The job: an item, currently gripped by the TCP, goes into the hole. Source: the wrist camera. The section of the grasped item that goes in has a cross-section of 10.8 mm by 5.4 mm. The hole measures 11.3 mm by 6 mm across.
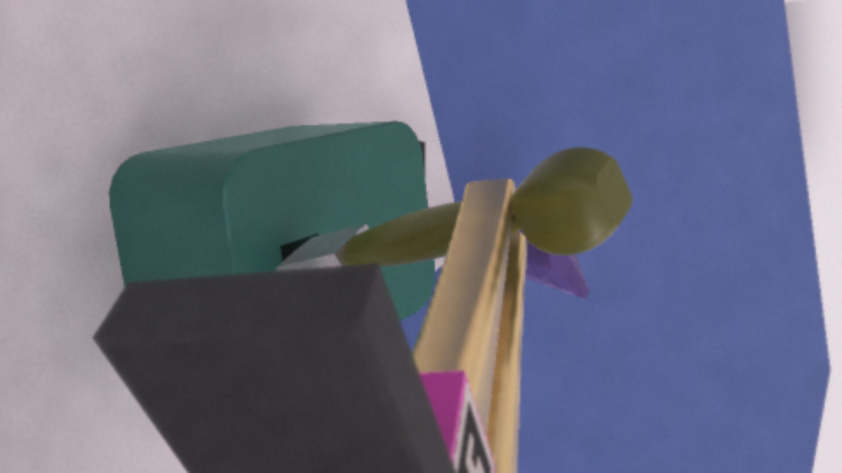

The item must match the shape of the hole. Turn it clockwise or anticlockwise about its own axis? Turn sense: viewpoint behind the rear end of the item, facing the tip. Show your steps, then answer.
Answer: Across its tip, its midline runs from [286, 258] to [294, 272]
Matched to the hole, that would run from [288, 257] to [293, 273]
So it's rolled about 18° anticlockwise
Answer: clockwise

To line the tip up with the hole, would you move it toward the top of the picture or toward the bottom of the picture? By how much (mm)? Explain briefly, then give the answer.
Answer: Tip at [290, 265], hole at [301, 253]
Gap along the axis ≈ 0.6 mm
Pushed straight in, it lands at [288, 265]
Its miss has a component of 13.1 px toward the bottom of the picture
Scale that way ≈ 4.85 px/mm
Offset = 13.1 / 4.85 = 2.7 mm
Answer: 2.7 mm up

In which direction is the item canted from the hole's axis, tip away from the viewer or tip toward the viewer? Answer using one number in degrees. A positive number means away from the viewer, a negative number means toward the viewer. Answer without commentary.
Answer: 7

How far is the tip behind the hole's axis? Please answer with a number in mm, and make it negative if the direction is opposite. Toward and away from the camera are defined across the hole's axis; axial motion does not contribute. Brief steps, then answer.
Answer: Tip at [290, 265], hole at [301, 253]
Gap along the axis ≈ 0.6 mm
Pushed straight in, it lands at [288, 265]
Its miss has a component of 12.3 px toward the viewer
Scale that way ≈ 3.49 px/mm
Offset = 12.3 / 3.49 = 3.5 mm
Answer: -3.5

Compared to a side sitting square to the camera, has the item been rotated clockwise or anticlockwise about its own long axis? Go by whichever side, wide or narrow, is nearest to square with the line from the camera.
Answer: anticlockwise

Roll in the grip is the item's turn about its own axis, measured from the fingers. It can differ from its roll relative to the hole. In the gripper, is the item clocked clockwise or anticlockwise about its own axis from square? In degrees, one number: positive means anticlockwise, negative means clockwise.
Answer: -9

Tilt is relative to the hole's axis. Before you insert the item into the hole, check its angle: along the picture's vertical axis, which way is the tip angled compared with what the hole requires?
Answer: Down
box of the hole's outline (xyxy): [280, 232, 322, 274]
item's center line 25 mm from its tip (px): [377, 245]
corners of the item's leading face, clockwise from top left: [275, 267], [296, 249], [305, 263], [284, 281]
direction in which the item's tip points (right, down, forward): [-0.81, 0.20, 0.55]
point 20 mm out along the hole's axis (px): [377, 257]
